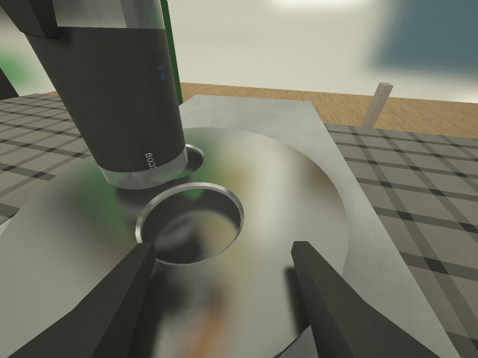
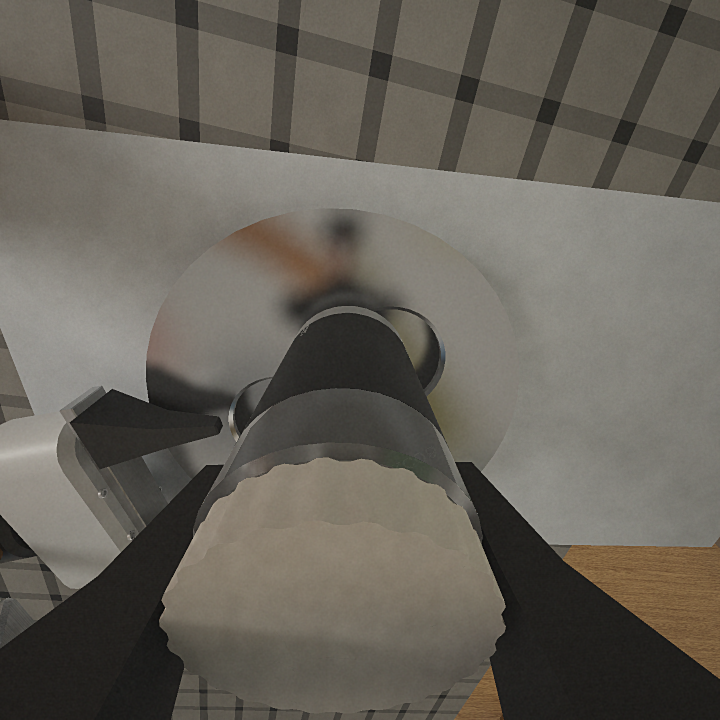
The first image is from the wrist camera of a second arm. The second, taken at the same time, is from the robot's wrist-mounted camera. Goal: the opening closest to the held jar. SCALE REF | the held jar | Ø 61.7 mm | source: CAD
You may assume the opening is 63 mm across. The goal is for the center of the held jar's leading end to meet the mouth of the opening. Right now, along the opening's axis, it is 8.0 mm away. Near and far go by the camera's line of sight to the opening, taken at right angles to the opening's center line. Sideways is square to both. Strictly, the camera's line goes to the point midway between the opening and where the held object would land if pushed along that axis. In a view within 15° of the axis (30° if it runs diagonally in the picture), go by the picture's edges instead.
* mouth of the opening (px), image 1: (168, 159)
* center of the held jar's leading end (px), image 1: (149, 165)
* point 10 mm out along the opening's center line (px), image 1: (166, 149)
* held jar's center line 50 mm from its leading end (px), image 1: (127, 101)
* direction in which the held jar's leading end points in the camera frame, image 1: [-0.02, 0.78, 0.63]
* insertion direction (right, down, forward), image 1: [-0.01, 0.80, 0.60]
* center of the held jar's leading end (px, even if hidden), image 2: (348, 360)
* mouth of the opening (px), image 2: (388, 363)
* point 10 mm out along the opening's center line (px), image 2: (390, 370)
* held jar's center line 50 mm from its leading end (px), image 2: (346, 412)
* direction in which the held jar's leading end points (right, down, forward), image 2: [-0.01, -0.40, 0.92]
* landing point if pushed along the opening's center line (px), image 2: (348, 355)
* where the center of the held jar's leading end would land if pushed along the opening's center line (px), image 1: (152, 173)
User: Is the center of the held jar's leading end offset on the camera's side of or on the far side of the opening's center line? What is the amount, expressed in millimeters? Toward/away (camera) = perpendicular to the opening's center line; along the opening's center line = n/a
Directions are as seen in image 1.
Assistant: camera's side, 17 mm
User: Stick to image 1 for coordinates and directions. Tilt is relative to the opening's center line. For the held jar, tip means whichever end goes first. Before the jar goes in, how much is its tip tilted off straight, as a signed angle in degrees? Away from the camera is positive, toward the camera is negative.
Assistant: +1.8°
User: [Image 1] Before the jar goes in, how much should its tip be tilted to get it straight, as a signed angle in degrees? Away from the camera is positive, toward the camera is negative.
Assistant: -1.8°
